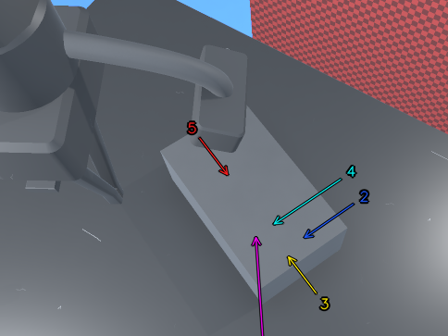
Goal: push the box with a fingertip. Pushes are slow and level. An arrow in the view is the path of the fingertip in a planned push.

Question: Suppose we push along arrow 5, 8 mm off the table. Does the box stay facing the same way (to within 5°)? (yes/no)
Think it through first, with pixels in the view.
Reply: The push goes from (199, 138) to (227, 174).
In the view, it goes mostly down.
The center of mass is at (252, 201). Projected to the push's height, it's at (253, 210).
The push's line passes through the center of mass.
Pushing down, through the center of mass, slides it with almost no turn.
Answer: yes
